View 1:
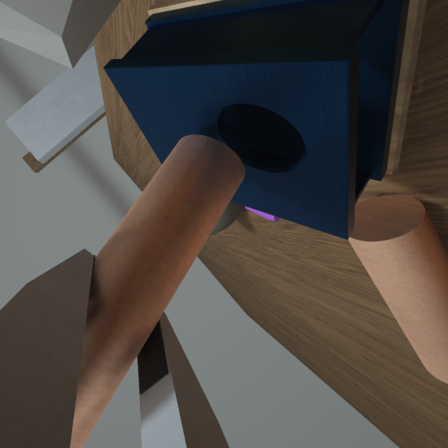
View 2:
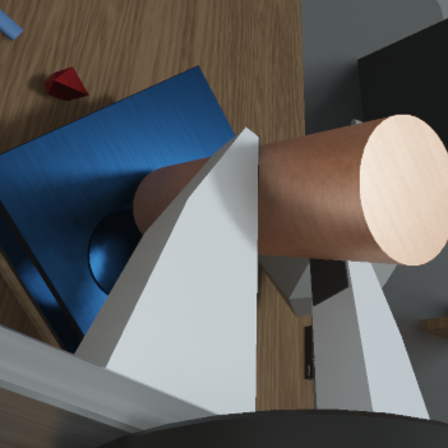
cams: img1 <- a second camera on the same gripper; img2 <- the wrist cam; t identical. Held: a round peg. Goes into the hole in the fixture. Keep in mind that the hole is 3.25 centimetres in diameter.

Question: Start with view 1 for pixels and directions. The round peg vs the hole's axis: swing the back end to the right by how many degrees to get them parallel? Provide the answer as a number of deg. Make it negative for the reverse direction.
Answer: -2.6
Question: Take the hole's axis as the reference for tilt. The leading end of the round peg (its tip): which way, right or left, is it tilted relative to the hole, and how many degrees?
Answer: Left, 2.6°
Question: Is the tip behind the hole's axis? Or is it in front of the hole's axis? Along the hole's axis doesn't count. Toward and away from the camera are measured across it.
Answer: behind
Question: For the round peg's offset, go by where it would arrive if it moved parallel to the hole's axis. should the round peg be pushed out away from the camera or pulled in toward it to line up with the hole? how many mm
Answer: pulled in toward the camera, 16.6 mm
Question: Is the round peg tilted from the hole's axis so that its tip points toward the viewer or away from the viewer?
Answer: away
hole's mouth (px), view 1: x=255, y=140
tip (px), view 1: x=209, y=161
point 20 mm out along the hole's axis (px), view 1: x=226, y=181
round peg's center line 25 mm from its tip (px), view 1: x=178, y=207
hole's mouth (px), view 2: x=135, y=252
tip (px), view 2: x=172, y=206
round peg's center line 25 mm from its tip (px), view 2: x=205, y=204
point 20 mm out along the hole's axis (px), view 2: x=161, y=249
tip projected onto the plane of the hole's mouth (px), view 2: x=162, y=208
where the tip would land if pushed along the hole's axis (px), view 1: x=219, y=147
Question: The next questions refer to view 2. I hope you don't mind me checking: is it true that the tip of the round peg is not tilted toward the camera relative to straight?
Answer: Yes
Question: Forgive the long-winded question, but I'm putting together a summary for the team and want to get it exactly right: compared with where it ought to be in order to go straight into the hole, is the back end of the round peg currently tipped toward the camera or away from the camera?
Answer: Toward
